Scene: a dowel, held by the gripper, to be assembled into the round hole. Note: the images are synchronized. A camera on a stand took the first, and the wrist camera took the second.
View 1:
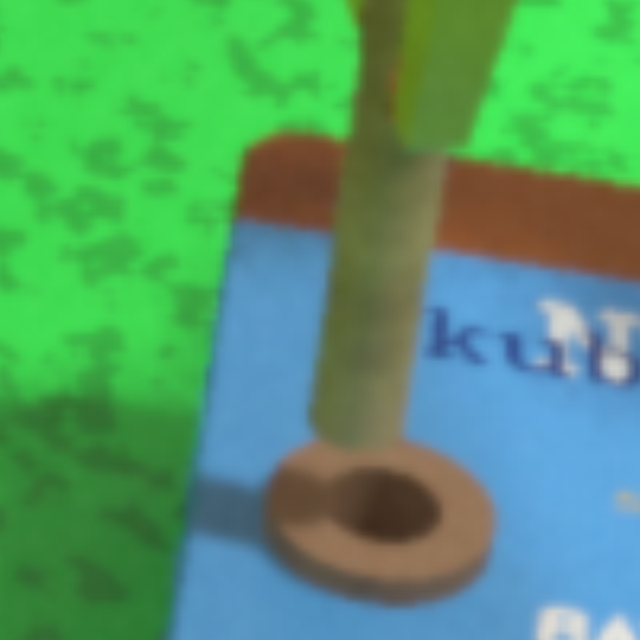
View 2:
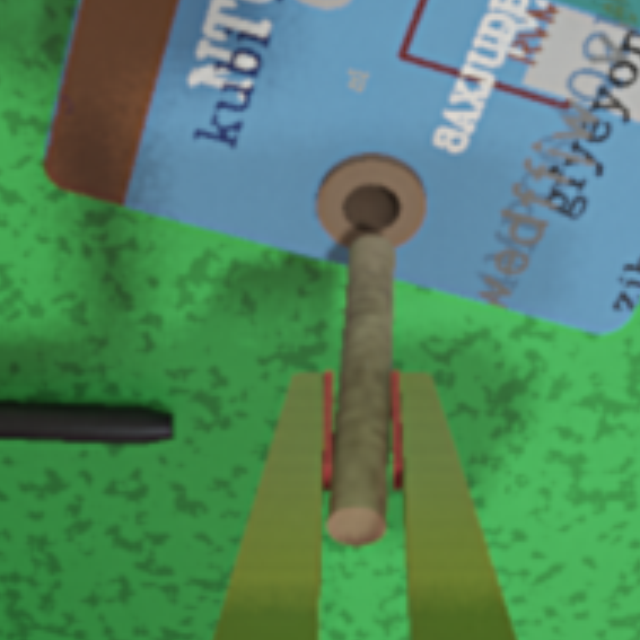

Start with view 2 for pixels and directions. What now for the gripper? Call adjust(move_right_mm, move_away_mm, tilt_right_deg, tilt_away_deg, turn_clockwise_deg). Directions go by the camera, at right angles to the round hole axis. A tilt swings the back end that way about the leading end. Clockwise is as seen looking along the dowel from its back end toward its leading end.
adjust(-0.1, -3.2, 2, -1, 0)
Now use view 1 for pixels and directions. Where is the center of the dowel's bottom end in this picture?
(355, 423)
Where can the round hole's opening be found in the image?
(381, 505)
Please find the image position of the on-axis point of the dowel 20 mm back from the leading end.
(389, 195)
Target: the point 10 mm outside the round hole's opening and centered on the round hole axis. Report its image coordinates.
(401, 398)
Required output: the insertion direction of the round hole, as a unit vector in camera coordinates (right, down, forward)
[-0.13, 0.84, 0.53]
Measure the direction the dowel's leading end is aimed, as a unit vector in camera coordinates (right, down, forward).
[-0.11, 0.86, 0.51]
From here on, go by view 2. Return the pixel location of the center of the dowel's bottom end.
(372, 254)
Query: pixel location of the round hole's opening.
(371, 208)
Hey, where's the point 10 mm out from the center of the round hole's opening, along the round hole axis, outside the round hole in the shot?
(371, 244)
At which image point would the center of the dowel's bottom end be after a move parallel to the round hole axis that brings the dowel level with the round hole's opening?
(372, 225)
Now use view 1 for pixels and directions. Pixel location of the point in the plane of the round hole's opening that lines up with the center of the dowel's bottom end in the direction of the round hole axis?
(340, 507)
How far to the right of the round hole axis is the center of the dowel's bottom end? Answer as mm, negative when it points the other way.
-3.0
